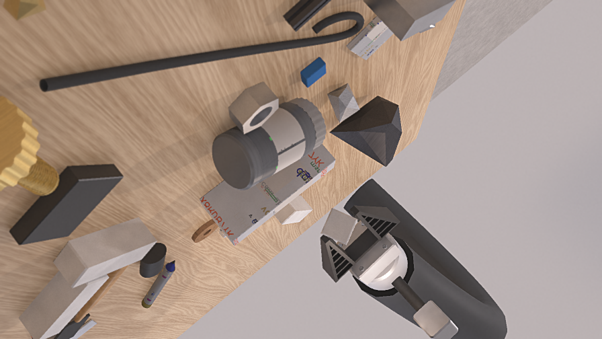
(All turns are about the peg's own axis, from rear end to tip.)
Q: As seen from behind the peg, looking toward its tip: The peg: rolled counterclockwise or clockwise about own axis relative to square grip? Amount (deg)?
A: clockwise, 23°
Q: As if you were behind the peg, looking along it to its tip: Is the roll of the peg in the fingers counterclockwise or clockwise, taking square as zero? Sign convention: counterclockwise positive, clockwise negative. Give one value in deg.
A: -23
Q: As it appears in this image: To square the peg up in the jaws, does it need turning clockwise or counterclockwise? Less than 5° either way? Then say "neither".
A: clockwise
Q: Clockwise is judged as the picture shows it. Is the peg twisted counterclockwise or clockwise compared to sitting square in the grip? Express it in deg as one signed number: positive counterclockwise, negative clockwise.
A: 23
